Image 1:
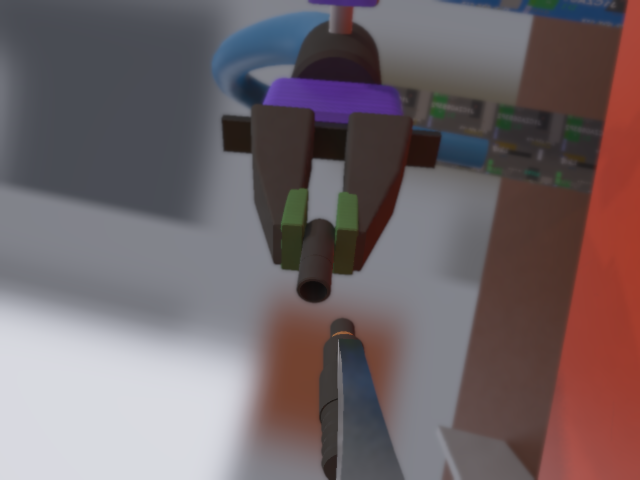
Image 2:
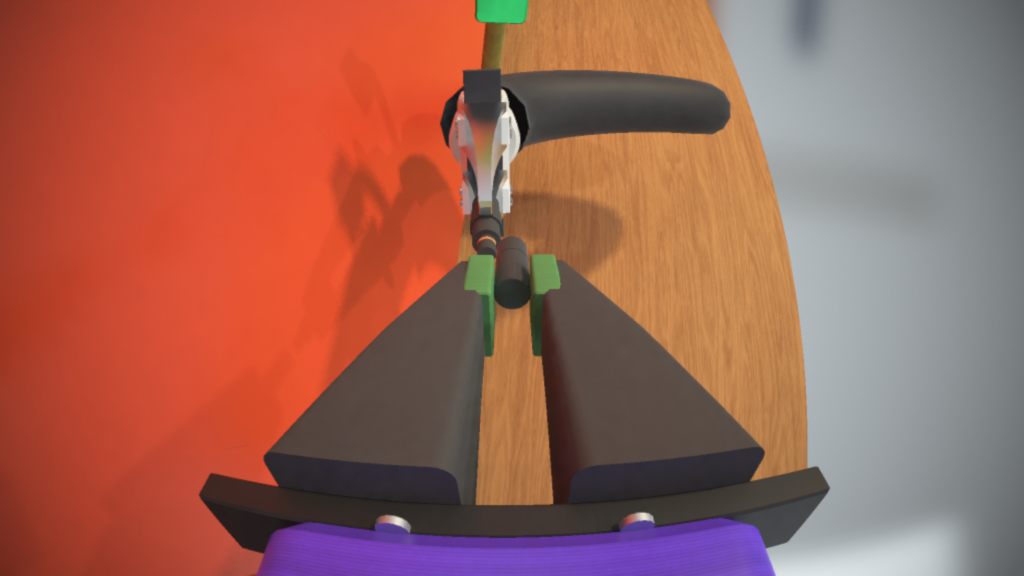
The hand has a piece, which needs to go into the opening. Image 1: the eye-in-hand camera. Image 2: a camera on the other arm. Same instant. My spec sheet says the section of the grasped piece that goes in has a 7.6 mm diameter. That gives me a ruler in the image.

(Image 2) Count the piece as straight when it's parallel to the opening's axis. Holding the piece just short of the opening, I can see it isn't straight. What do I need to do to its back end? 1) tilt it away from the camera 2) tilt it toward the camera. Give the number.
1
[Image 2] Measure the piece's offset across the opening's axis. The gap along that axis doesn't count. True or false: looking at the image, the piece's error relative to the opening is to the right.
False
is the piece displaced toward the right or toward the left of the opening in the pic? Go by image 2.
toward the left
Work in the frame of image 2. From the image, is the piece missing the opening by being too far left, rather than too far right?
Yes
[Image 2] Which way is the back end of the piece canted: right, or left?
It's canted left.
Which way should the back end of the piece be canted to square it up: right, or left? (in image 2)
It should be canted right.
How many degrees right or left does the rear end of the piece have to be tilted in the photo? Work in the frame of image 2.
4° right.
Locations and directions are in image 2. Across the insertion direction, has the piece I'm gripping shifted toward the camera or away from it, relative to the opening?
It has shifted away from the camera.
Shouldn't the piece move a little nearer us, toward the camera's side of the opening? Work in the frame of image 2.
Yes
